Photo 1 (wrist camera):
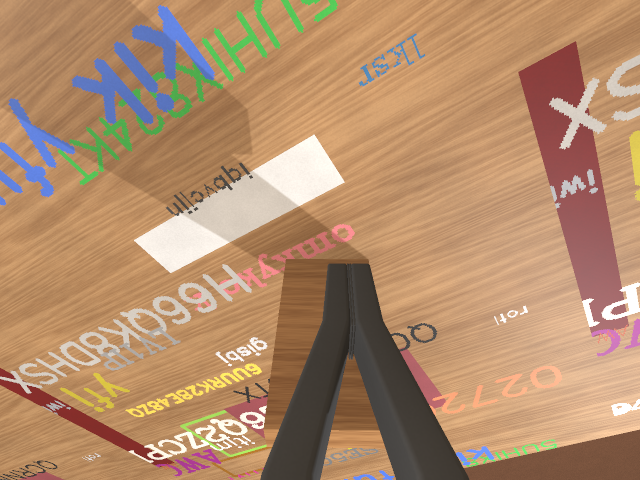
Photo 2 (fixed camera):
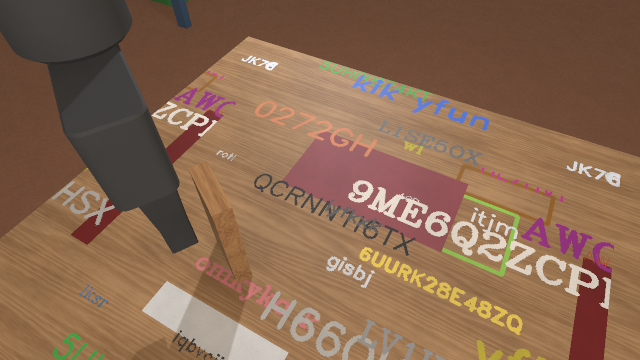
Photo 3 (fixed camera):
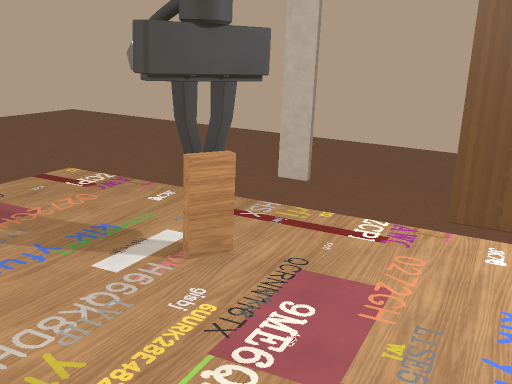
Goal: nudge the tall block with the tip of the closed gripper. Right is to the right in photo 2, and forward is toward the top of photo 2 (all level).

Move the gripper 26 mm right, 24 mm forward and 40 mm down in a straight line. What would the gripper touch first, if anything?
The tall block
